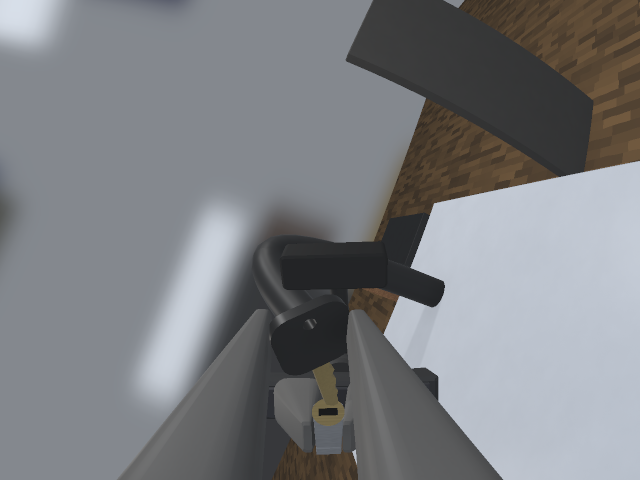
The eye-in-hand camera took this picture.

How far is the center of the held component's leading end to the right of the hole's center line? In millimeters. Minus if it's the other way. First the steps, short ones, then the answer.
Tip at [334, 402], hole at [328, 411]
Gap along the axis ≈ 7.6 mm
Pushed straight in, it lands at [334, 411]
Its miss has a component of 5.9 px to the right
Scale that way ≈ 2.6 px/mm
Offset = 5.9 / 2.6 = 2.3 mm
So: +2.3
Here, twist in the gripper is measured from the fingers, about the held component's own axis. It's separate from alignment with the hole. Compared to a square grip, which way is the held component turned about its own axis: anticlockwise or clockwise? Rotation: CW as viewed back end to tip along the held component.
Anticlockwise
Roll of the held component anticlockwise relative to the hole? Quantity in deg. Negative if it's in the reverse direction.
+23
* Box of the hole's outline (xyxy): [318, 407, 338, 415]
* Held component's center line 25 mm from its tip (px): [321, 363]
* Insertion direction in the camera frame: [0.02, 0.83, 0.55]
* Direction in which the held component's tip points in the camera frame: [0.19, 0.82, 0.54]
